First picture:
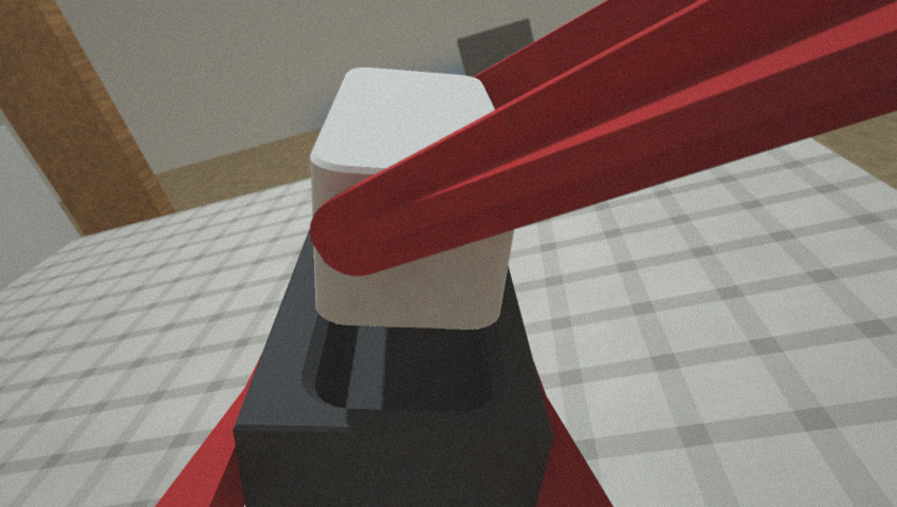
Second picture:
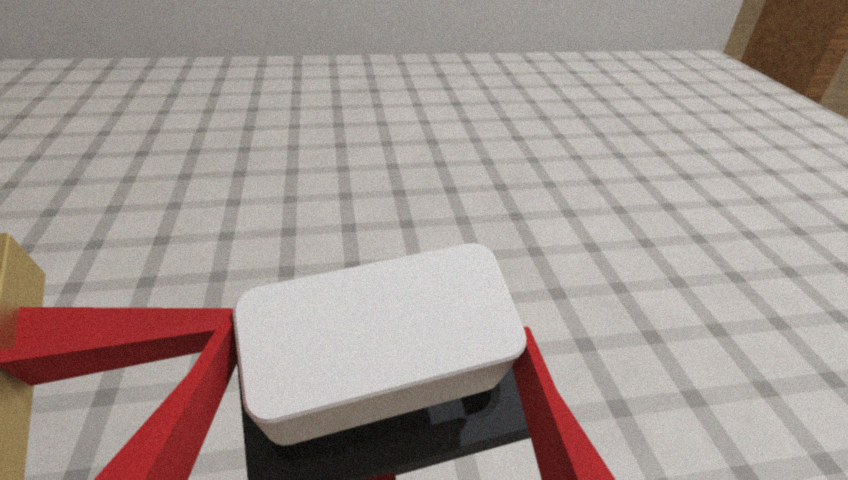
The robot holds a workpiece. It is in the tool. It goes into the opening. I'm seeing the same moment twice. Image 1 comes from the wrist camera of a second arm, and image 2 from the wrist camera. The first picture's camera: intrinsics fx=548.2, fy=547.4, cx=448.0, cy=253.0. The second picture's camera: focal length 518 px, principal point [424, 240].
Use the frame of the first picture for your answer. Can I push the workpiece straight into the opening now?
Yes. It's lined up and straight, so push it straight in.
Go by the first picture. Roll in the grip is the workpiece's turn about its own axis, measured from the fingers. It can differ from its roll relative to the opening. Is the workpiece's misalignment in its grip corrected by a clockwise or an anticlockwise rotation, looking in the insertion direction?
Clockwise
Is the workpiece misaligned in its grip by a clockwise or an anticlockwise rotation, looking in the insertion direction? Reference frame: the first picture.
Anticlockwise
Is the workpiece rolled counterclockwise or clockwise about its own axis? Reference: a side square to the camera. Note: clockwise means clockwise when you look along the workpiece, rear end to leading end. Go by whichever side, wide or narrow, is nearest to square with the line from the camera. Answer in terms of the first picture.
counterclockwise
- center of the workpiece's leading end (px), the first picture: [409, 236]
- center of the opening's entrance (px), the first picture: [408, 294]
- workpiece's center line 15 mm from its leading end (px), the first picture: [414, 156]
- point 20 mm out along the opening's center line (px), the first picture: [413, 198]
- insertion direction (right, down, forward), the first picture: [-0.08, 0.86, 0.50]
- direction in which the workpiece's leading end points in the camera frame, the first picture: [-0.09, 0.86, 0.50]
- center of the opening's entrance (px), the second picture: [378, 377]
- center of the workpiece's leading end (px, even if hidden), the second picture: [379, 359]
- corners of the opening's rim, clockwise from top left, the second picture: [259, 349], [465, 305], [499, 405], [272, 465]
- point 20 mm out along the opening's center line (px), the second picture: [380, 350]
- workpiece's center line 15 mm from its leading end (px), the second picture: [380, 336]
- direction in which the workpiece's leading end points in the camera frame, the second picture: [-0.10, 0.51, 0.86]
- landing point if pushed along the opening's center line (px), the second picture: [378, 375]
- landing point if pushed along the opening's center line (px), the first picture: [406, 294]
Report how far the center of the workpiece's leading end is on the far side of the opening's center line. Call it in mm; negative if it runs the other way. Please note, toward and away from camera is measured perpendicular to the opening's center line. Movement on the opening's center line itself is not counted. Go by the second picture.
0
